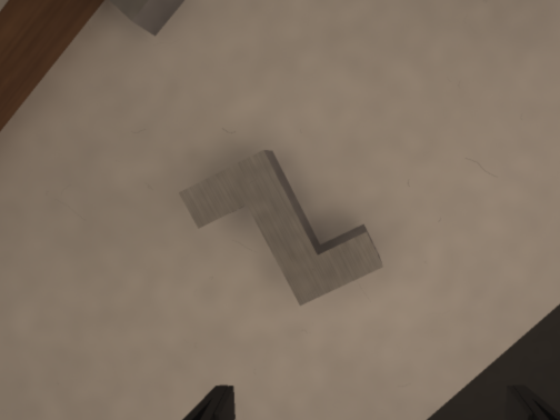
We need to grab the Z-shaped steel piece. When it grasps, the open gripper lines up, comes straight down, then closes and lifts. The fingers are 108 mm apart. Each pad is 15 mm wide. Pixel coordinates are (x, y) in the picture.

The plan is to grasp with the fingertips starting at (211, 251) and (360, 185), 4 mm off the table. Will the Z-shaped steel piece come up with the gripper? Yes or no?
Yes
